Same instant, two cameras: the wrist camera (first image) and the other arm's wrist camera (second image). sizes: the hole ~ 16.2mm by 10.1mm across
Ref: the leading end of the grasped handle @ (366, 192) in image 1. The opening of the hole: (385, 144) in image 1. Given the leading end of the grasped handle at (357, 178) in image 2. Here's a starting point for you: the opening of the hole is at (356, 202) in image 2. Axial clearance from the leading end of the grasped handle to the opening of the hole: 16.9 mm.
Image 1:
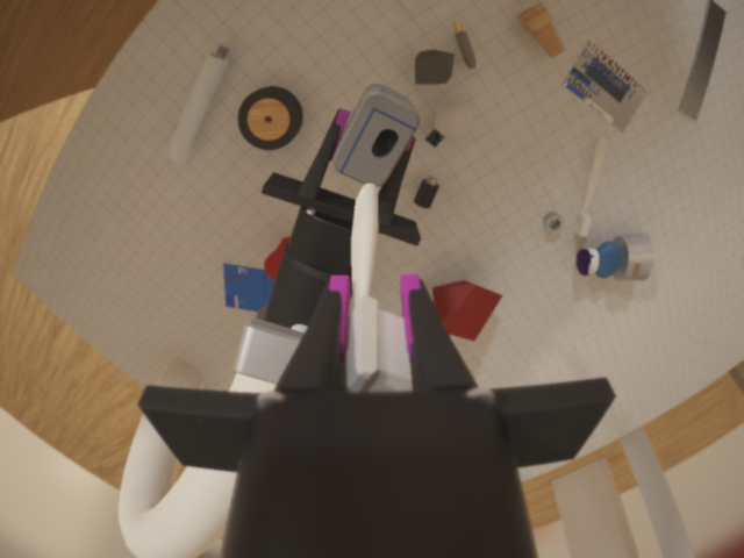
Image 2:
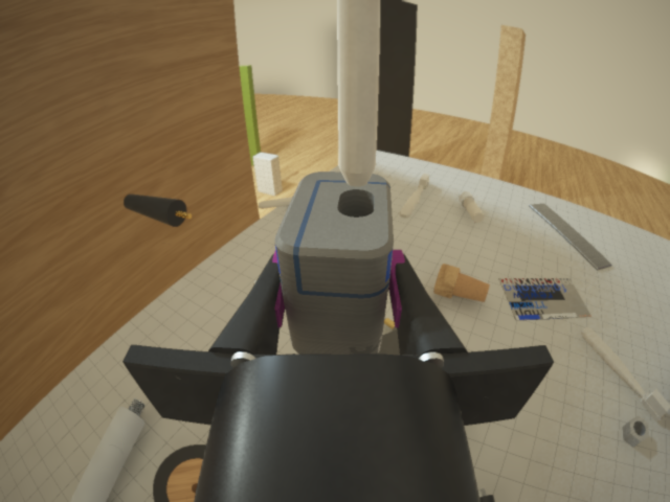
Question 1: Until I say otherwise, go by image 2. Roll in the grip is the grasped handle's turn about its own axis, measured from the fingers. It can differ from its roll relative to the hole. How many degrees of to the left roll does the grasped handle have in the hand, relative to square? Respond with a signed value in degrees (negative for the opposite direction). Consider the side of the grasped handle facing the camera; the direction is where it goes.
28
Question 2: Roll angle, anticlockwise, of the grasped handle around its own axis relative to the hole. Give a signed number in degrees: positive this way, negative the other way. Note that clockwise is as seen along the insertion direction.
0
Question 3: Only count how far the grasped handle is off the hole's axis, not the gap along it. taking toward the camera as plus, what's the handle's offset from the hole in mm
+20.5 mm
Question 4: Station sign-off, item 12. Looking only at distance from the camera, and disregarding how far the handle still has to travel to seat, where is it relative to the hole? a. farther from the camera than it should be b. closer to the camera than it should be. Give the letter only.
b
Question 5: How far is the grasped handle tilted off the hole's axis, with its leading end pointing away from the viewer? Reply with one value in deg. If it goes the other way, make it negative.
0
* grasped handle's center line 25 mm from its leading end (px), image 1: (365, 216)
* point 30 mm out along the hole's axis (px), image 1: (387, 162)
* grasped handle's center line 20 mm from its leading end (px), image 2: (358, 80)
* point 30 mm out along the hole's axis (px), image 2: (358, 95)
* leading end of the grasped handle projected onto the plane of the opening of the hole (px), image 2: (355, 245)
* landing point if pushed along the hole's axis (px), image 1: (367, 180)
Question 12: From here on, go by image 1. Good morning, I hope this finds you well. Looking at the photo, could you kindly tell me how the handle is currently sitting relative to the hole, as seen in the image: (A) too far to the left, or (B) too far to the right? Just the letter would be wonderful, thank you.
A
